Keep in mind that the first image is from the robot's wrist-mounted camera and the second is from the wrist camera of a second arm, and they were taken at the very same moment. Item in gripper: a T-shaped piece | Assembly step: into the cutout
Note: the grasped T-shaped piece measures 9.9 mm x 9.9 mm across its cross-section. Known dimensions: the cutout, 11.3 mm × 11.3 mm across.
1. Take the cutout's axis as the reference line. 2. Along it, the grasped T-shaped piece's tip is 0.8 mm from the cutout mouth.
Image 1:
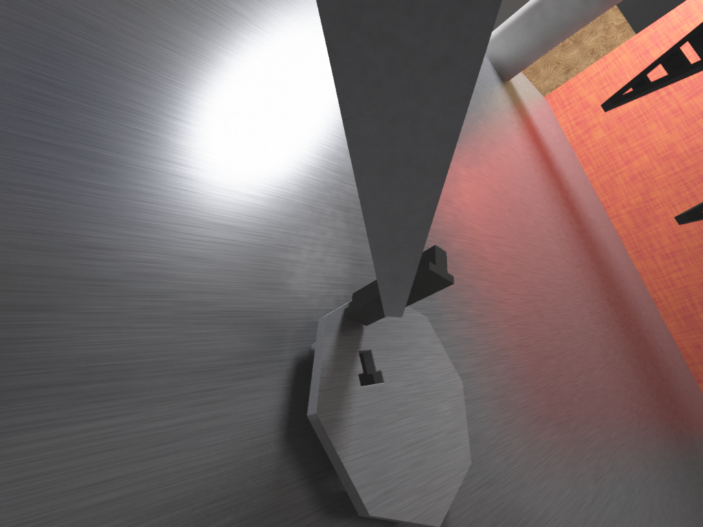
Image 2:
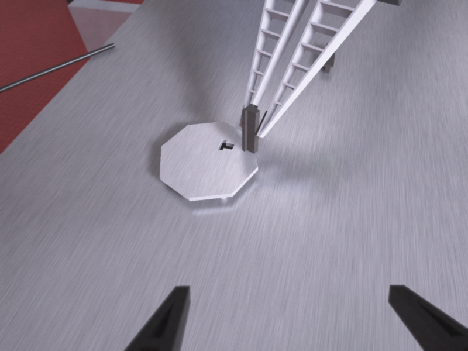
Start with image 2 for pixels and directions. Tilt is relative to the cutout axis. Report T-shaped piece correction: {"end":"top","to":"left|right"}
{"end":"top","to":"left"}

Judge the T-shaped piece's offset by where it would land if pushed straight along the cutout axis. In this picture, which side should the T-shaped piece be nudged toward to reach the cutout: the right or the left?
It should be nudged toward the left.

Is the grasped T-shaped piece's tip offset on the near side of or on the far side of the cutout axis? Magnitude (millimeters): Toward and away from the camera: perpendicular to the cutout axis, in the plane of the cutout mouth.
6.3 mm to the near side

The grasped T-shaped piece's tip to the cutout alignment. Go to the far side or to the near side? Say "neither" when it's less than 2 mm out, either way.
far side

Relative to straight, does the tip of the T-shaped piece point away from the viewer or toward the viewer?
toward

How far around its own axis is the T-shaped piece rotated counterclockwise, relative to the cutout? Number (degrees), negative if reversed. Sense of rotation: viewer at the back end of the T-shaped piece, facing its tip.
-24

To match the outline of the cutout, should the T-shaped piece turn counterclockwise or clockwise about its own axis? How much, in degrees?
24° counterclockwise

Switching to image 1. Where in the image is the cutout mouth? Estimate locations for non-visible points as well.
(369, 367)

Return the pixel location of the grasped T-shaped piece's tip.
(356, 308)

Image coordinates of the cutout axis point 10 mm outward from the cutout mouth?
(391, 359)

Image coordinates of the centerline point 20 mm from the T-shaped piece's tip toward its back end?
(396, 286)

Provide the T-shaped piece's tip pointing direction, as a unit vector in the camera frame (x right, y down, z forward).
[-0.61, 0.41, 0.67]

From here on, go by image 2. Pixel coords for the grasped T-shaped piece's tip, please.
(251, 149)

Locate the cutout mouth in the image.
(226, 145)

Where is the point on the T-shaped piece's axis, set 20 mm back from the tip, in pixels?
(251, 129)

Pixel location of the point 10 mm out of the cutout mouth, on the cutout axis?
(225, 136)

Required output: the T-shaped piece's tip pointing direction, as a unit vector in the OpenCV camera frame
[0.01, 0.68, 0.73]

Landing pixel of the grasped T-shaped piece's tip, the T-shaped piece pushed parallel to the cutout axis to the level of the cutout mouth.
(251, 150)

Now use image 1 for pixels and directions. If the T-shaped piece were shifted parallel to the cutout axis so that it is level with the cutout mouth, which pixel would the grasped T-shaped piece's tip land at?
(355, 309)
